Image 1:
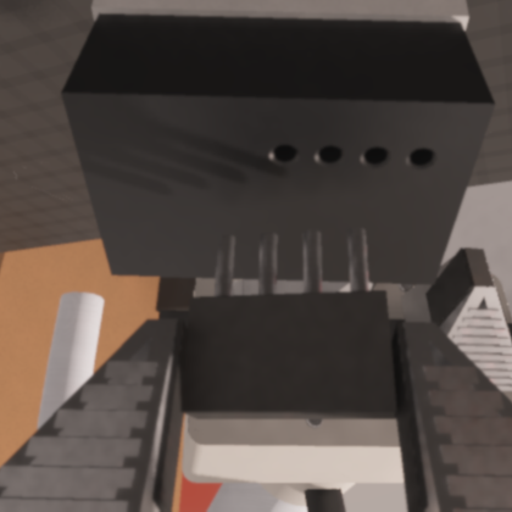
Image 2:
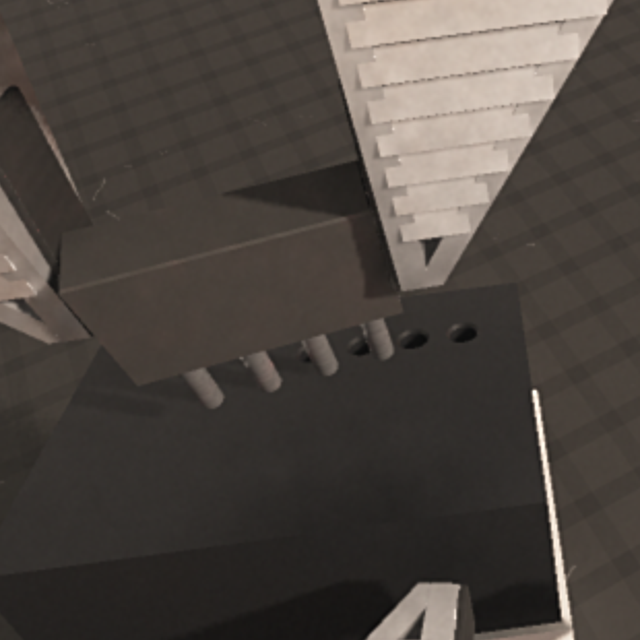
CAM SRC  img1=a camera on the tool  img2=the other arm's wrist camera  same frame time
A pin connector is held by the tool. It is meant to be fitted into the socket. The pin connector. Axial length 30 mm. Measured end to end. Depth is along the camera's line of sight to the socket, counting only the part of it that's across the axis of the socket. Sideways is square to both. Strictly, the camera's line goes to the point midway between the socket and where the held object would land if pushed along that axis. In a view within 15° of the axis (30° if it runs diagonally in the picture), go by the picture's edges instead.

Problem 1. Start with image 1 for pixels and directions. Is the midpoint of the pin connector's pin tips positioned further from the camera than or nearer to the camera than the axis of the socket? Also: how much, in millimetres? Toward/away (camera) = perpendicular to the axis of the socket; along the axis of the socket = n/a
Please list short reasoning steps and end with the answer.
Image 1: leading end at [290, 234], socket at [352, 157]
Image 2: leading end at [298, 375], socket at [388, 342]
Let g be the gap along the axis, d the offset away from image 1's camera, and s the offset to the right in image 1
s ≈ -12.0 mm
In image 1 it looks 12.8 mm out along the axis: 0.69 g + 0.72 d + 0.06 s = 12.8
In image 2 it looks -1.5 mm out along the axis: 0.81 g - 0.58 d - 0.05 s = -1.5
Solving: g = 6.4 mm, d = 12.6 mm
Answer: 12.6 mm further

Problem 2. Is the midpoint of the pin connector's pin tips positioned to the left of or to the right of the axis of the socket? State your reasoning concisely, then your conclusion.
Leading end at [290, 234], socket at [352, 157]
Gap along the axis ≈ 6.4 mm
Pushed straight in, it lands at [290, 208]
Its miss has a component of 65.5 px to the left
Scale that way ≈ 5.48 px/mm
Offset = 65.5 / 5.48 = 12.0 mm
Answer: Left

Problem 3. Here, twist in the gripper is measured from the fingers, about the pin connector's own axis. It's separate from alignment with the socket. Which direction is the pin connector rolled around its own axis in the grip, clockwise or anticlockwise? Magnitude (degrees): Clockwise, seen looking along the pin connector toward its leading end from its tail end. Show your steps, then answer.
Across its leading end, its midline runs from [219, 238] to [363, 230]
Square in the fingers, that would run from [217, 233] to [363, 235]
So it's rolled about 9° anticlockwise
Answer: 9° anticlockwise

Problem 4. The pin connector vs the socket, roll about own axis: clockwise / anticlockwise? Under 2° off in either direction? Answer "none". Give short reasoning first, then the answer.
Across its leading end, its midline runs from [219, 238] to [363, 230]
Matched to the socket, that would run from [216, 232] to [363, 235]
So it's rolled about 11° anticlockwise
Answer: Anticlockwise

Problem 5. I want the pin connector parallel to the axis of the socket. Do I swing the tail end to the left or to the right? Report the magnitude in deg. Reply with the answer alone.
1° right

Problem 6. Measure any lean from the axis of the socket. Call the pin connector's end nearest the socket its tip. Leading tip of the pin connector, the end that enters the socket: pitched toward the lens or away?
Toward the lens

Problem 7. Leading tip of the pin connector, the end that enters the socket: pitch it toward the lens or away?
Away
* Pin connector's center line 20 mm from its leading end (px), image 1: [289, 347]
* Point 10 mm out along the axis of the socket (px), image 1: [357, 198]
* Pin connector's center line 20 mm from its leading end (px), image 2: [249, 283]
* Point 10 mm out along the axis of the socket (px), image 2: [374, 289]
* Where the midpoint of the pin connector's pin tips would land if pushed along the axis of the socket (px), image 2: [310, 408]
